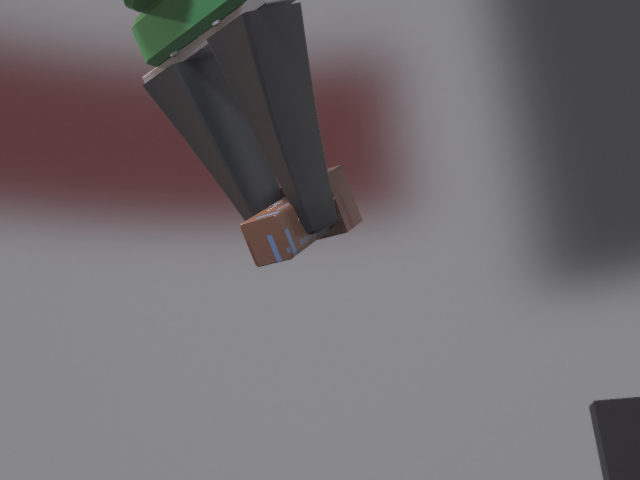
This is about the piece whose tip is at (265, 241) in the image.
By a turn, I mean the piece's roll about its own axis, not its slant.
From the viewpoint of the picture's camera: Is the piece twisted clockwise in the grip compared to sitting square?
yes
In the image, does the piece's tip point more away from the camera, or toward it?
toward
